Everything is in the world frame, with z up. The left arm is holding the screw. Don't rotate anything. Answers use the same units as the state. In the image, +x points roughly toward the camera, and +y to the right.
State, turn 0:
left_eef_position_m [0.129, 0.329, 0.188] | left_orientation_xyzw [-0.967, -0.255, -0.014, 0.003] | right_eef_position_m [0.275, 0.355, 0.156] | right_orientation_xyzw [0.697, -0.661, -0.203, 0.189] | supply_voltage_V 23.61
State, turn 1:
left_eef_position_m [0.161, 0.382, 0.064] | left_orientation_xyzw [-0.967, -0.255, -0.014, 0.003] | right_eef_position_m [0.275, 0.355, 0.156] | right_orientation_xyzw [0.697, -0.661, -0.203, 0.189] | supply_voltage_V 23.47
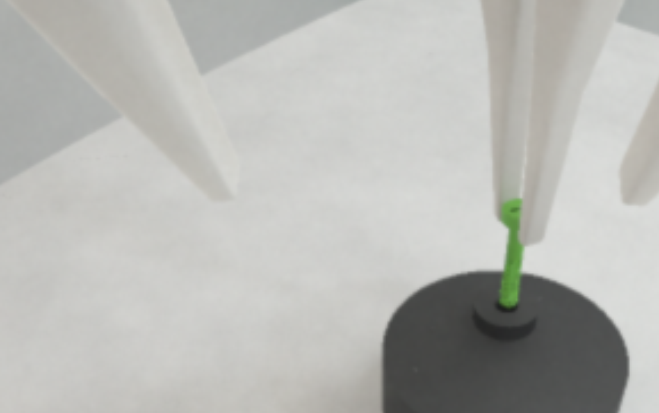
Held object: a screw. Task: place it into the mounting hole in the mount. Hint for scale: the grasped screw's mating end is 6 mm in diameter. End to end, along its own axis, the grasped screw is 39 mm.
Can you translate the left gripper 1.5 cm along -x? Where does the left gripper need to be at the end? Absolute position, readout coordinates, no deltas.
[0.146, 0.382, 0.064]
